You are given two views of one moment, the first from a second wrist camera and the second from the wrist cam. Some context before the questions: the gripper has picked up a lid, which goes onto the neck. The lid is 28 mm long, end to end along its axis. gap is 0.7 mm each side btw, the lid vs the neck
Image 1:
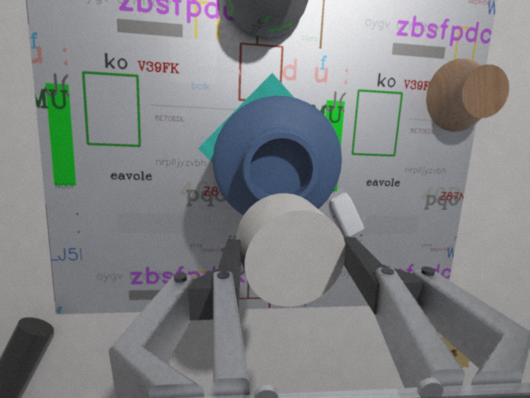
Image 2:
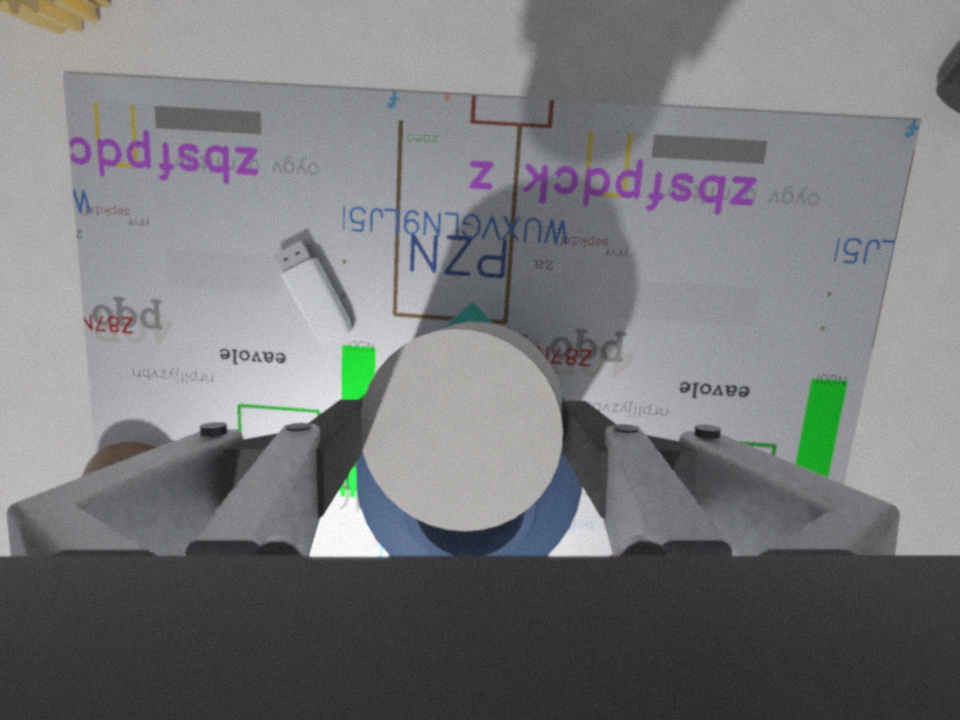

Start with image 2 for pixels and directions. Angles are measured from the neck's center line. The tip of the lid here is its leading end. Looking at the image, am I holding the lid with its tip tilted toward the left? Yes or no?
No
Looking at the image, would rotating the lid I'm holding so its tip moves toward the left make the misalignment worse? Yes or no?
No
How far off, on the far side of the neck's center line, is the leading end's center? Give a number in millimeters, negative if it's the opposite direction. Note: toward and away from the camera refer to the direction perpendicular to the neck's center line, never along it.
-33.5
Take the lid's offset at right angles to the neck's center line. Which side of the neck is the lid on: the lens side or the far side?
the lens side
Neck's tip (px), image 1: [281, 170]
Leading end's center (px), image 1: [280, 236]
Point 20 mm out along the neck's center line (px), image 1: [285, 178]
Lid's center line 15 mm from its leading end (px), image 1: [288, 248]
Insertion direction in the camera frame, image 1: [-0.05, -0.27, 0.96]
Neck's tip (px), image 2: [470, 504]
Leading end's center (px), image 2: [476, 407]
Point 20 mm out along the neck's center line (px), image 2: [471, 532]
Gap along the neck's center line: 12.1 mm
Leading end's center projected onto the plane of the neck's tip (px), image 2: [475, 398]
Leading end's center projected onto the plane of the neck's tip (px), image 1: [278, 228]
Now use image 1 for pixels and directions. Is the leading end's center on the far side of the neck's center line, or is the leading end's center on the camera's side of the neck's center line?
Far side
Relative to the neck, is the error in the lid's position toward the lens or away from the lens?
Away from the lens
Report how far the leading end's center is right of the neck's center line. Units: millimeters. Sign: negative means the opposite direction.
-12.0
